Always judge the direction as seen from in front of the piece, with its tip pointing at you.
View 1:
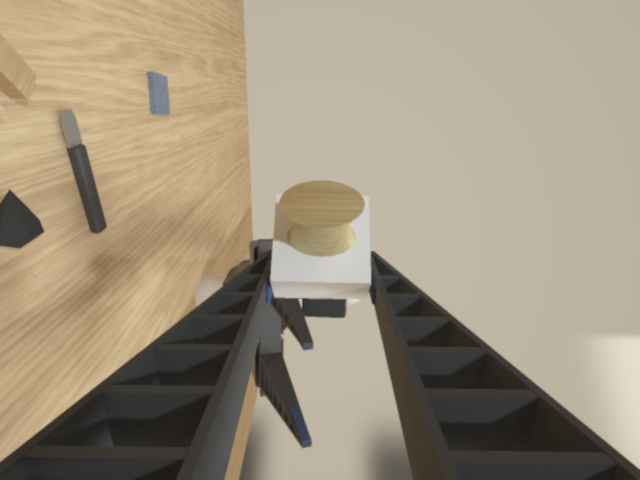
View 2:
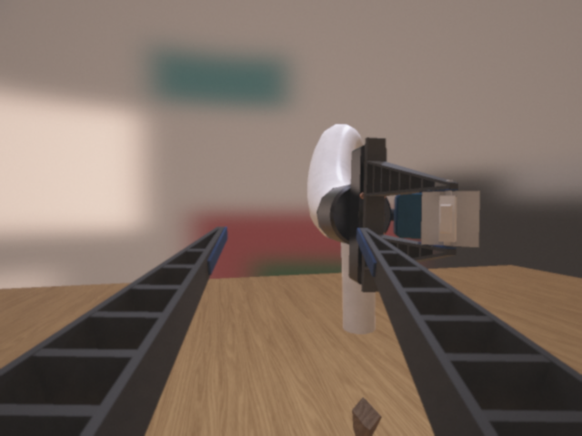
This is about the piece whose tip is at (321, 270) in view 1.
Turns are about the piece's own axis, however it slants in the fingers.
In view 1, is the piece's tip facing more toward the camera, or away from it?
Away
